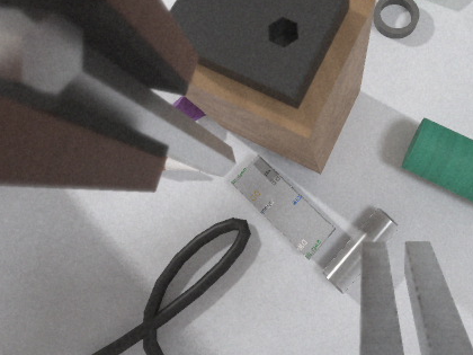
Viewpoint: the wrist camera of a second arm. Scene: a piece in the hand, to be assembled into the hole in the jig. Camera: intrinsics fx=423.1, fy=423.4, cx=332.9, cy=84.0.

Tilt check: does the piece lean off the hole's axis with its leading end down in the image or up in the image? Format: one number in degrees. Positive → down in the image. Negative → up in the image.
+2
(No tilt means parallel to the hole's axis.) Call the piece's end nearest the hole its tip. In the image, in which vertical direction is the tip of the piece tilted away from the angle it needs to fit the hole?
Down
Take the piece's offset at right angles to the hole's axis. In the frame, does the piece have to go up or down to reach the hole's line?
It has to go up in the frame.
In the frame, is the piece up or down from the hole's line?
It's down from the line in the frame.
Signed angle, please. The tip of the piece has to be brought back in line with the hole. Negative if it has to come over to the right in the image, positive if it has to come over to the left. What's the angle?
3°
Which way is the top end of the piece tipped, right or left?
It's tipped left.
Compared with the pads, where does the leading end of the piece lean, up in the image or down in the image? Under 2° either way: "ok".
ok
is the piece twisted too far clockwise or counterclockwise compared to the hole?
counterclockwise
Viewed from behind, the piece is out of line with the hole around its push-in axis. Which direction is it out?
Counterclockwise
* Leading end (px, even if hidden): x=220, y=160
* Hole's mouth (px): x=283, y=32
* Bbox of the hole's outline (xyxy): [268, 17, 298, 46]
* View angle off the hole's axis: 26°
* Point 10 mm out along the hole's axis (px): x=279, y=17
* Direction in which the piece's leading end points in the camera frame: [0.05, 0.34, 0.94]
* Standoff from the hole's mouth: 0.000 m
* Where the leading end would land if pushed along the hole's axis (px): x=220, y=161
